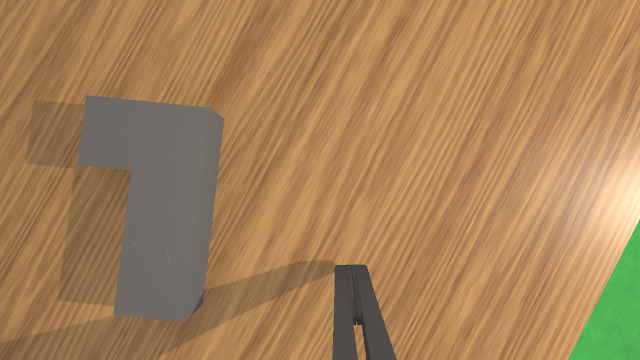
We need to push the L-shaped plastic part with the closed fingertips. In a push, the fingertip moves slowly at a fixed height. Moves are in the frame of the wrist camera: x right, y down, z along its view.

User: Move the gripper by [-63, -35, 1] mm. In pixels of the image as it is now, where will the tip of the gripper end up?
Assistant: [187, 175]

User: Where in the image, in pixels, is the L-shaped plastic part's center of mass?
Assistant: [163, 193]

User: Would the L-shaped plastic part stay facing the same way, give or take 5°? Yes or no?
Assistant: No
